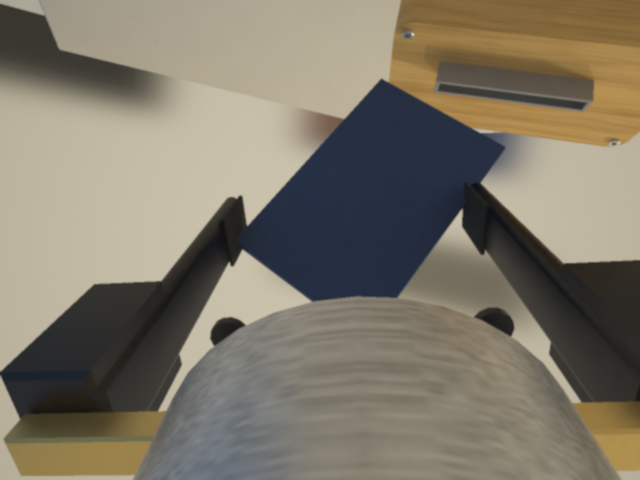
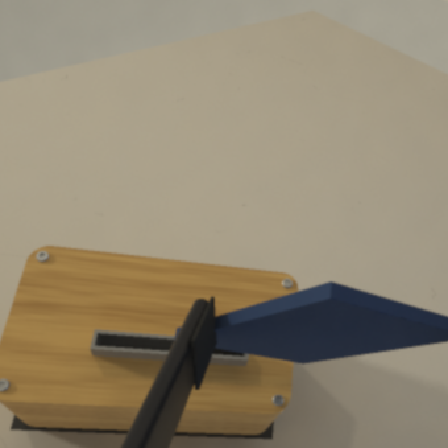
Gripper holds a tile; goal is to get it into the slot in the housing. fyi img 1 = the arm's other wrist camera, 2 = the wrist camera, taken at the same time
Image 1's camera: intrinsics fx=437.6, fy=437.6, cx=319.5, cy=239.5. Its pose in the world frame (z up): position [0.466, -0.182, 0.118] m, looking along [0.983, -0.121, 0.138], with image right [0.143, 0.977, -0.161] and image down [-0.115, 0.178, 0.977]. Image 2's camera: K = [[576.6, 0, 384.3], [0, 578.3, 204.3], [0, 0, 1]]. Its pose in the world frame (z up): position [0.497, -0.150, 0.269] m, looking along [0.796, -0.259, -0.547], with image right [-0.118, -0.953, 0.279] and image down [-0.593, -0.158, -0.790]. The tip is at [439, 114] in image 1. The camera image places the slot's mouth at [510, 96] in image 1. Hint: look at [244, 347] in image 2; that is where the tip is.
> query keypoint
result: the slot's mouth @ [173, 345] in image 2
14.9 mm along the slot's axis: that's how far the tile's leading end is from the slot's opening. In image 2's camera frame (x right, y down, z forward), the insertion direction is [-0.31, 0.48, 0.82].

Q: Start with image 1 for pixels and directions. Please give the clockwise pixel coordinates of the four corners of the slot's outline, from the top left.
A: [439, 83], [587, 102], [581, 109], [437, 91]

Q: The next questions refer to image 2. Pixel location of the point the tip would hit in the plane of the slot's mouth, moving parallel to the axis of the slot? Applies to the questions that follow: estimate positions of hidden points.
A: [240, 357]

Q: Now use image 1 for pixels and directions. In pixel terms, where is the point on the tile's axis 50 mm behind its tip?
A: [367, 203]

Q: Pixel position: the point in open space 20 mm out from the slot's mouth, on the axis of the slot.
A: [505, 139]

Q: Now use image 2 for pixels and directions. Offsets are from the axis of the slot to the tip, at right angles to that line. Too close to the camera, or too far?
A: Too close.

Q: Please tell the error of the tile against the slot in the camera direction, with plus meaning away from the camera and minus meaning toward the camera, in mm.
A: -1 mm

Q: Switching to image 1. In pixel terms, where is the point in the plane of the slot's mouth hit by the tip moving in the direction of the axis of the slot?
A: [444, 83]

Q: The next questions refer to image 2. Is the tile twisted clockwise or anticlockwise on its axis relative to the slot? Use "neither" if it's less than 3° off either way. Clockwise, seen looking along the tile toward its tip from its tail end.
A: neither

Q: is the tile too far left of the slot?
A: no

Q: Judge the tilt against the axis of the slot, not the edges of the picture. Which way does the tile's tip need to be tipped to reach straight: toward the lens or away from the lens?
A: Toward the lens, by 5°.

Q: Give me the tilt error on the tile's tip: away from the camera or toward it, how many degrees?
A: Away from the camera, 5°

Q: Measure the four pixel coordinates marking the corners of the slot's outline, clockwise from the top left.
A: [97, 333], [246, 344], [245, 356], [94, 345]

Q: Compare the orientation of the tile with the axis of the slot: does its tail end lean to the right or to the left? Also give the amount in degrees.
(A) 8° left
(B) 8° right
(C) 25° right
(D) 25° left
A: C

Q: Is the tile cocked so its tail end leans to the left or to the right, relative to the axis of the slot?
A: right

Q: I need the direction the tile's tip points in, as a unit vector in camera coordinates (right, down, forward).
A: [-0.68, 0.28, 0.68]

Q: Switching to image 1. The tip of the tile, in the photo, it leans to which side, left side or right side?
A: right

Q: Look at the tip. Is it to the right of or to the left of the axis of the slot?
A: left

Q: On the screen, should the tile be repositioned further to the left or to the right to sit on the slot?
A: It should be repositioned further to the right.

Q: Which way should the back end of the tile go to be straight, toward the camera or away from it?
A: Away from the camera, by 11°.

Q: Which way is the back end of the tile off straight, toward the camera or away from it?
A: Toward the camera, by 11°.
